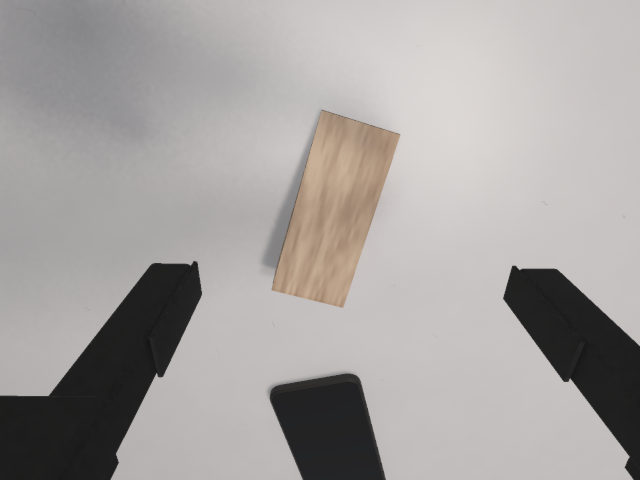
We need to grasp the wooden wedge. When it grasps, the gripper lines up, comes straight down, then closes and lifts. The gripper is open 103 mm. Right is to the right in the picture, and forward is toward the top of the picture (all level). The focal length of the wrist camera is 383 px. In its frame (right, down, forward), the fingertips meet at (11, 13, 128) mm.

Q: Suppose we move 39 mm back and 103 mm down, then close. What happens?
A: It's held firmly, and lifts cleanly.
